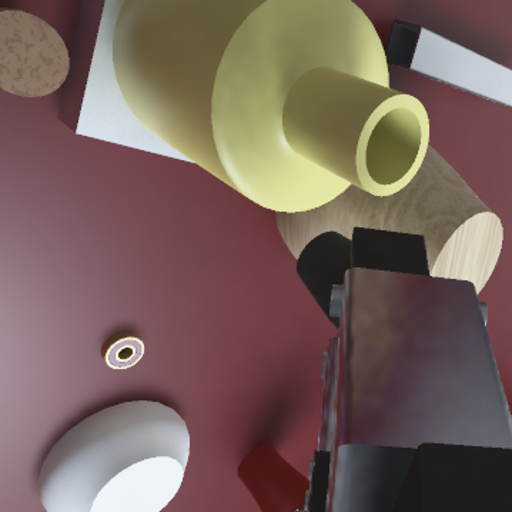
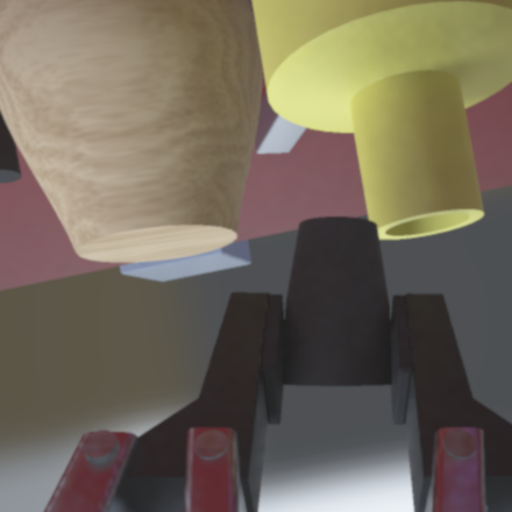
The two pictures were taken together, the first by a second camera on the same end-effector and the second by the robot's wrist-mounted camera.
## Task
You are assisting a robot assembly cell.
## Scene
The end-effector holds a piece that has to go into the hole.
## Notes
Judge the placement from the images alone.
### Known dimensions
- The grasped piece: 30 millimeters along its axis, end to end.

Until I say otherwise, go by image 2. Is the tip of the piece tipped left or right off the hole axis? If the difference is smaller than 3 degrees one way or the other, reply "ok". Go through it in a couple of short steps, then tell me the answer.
Tip at (338,225)
20 mm back along its center line: (337,332)
If it were straight, that would be at (355,330)
The difference has a component of 18.1 px left
At about 5.38 px/mm, that's 18.1 / 5.38 = 3.4 mm
Its tail end leans asin(3.4 / 20) = 10° that way, so its tip points right
=> right

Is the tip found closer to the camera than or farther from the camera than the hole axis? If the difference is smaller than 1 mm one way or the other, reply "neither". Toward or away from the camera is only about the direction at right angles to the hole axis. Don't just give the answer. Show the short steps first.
Image 2: tip at (338,225), hole at (427,225)
Image 1: tip at (320,256), hole at (394,147)
Let g be the gap along the axis, d the offset away from image 2's camera, and s the offset to the right in image 2
s ≈ -18.0 mm
In image 2 it looks -3.1 mm out along the axis: 0.98 g + 0.18 d + 0.01 s = -3.1
In image 1 it looks 30.8 mm across the axis (down is positive): -0.57 d - 0.82 s = 30.8
Solving: g = 2.2 mm, d = -28.1 mm
=> closer

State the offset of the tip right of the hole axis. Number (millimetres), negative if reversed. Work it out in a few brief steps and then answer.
Tip at (338,225), hole at (427,225)
Gap along the axis ≈ 2.2 mm
Pushed straight in, it lands at (336,213)
Its miss has a component of 86.9 px left
Scale that way ≈ 4.81 px/mm
Offset = 86.9 / 4.81 = 18.1 mm
=> -18.1

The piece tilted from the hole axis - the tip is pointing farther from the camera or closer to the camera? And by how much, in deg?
farther, 1 degree
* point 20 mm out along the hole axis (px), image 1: (454,173)
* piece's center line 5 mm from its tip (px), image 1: (333,267)
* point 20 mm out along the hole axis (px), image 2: (442,311)
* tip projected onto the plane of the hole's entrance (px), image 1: (315,252)
